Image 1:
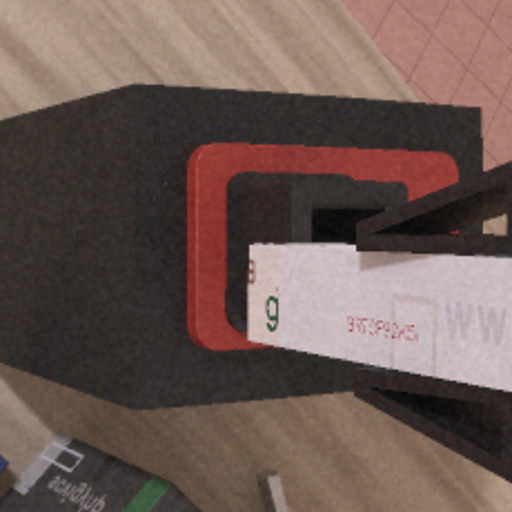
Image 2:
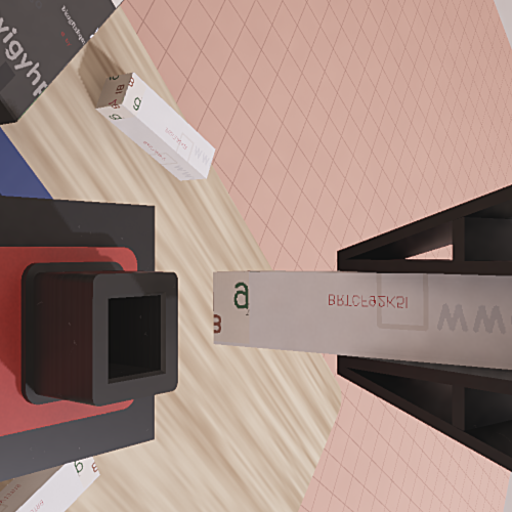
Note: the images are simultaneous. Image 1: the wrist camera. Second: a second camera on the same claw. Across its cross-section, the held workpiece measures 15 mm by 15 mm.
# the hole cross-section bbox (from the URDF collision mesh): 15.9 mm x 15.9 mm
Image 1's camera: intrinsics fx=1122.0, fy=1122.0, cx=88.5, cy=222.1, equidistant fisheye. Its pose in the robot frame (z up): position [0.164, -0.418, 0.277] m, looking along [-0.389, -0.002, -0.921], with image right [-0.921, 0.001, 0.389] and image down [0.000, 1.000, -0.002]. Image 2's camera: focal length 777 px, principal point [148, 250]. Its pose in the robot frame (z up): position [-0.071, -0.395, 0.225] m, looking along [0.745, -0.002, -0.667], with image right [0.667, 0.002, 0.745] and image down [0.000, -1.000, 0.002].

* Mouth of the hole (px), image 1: [352, 253]
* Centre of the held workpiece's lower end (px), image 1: [288, 291]
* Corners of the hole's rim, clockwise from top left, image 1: [315, 207], [387, 208], [387, 297], [315, 300]
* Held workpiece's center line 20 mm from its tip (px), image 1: [362, 299]
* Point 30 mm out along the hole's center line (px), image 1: [466, 257]
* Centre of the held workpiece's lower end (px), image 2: [233, 306]
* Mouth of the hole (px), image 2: [138, 335]
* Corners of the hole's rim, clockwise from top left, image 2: [110, 298], [163, 295], [163, 370], [110, 379]
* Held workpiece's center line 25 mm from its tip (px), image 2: [339, 310]
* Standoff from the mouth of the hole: 9.7 mm
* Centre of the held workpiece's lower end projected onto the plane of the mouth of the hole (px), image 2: [198, 303]
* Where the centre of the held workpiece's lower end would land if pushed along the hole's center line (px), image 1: [256, 288]
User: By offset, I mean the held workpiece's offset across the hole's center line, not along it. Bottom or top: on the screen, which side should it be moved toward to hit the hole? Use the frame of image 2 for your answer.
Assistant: bottom
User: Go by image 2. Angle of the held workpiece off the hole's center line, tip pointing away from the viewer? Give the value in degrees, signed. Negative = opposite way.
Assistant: 0.0
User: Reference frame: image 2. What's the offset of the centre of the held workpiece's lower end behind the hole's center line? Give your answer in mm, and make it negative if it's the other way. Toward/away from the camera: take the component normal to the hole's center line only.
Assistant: 19.1
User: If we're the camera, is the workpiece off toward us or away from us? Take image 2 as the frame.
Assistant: away from us
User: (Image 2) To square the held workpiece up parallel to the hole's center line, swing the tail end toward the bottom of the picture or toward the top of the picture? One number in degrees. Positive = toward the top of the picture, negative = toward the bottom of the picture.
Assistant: -0.8
